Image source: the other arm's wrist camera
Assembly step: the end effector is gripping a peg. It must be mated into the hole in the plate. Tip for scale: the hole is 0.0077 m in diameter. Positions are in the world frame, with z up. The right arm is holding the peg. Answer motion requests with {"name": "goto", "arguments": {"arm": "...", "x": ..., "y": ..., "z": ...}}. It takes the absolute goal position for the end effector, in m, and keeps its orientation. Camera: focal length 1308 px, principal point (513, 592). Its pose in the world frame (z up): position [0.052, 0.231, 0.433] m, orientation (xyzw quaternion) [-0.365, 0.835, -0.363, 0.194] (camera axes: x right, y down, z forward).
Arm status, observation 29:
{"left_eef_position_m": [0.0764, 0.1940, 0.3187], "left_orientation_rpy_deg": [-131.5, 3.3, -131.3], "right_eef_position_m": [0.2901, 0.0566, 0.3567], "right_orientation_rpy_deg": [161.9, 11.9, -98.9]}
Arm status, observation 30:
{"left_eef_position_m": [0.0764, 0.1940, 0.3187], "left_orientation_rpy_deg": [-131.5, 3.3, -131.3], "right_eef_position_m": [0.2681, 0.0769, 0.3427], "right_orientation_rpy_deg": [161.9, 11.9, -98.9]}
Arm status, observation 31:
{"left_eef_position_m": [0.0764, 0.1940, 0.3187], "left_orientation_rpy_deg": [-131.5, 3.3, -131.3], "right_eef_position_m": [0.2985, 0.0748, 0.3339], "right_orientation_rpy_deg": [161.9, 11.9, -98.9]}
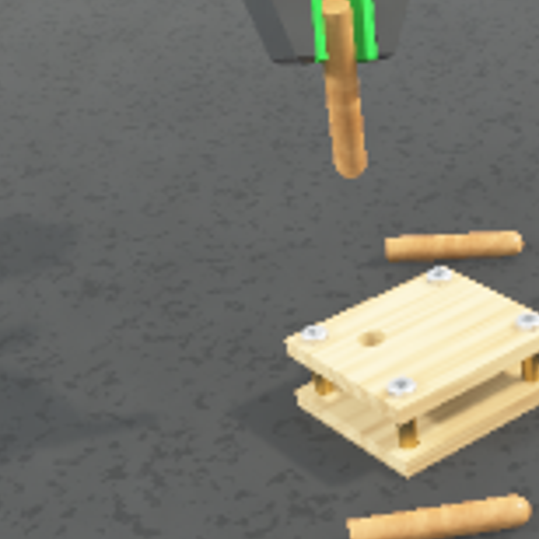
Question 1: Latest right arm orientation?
[161.9, 11.9, -98.9]
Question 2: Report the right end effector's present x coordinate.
0.2985 m
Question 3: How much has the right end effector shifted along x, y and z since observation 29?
[0.0084, 0.0182, -0.0228]
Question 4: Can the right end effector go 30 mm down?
{"name": "goto", "arguments": {"arm": "right", "x": 0.2985, "y": 0.0748, "z": 0.3039}}
